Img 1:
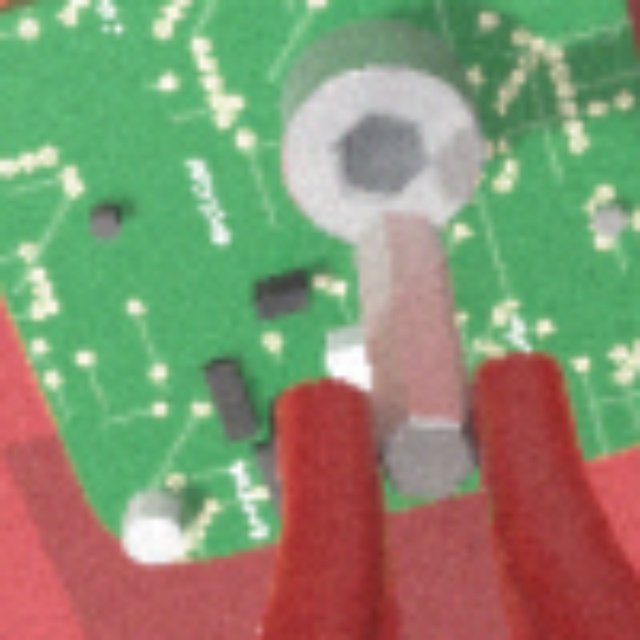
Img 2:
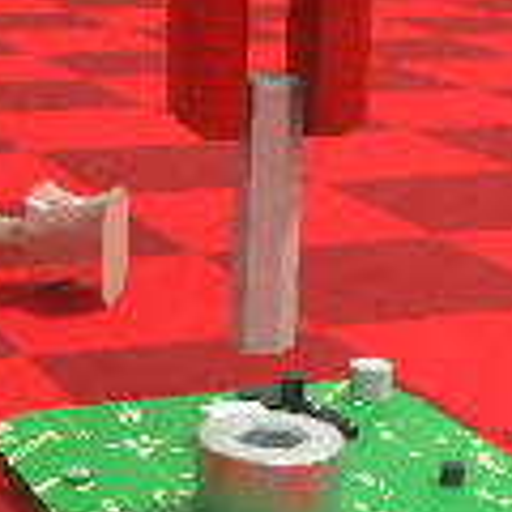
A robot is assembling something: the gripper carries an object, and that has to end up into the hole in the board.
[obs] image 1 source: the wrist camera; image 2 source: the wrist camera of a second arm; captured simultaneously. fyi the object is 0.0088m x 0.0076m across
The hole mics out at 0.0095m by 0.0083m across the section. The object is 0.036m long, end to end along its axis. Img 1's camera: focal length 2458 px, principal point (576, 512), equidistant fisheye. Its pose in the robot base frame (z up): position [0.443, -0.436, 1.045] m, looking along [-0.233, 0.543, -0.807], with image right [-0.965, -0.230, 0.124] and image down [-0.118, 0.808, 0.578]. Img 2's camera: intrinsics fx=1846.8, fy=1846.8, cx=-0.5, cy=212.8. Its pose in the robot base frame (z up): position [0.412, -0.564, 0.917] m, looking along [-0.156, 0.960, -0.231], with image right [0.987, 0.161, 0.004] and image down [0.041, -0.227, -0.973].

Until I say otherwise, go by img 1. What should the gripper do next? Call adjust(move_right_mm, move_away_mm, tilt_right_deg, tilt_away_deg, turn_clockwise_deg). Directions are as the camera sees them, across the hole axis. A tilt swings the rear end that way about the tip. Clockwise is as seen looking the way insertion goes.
adjust(-0.6, -3.7, 0, 0, 6)

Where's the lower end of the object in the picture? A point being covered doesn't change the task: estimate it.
(400, 246)

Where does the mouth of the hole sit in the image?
(383, 159)

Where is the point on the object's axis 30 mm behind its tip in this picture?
(423, 421)

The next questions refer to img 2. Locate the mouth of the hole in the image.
(269, 434)

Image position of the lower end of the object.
(260, 346)

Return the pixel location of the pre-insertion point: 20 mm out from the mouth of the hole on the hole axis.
(275, 288)

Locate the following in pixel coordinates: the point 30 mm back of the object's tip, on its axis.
(269, 123)

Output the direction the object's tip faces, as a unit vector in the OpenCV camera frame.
[0.00, 0.97, 0.23]

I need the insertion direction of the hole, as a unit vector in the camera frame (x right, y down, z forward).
[0.00, 0.97, 0.23]

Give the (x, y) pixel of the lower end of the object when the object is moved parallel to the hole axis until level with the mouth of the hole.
(257, 425)

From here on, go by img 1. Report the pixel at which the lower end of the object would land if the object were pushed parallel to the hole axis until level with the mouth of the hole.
(393, 191)

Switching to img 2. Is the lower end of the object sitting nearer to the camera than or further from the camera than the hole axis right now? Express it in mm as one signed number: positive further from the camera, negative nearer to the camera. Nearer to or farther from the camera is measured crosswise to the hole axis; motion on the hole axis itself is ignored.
+3.3
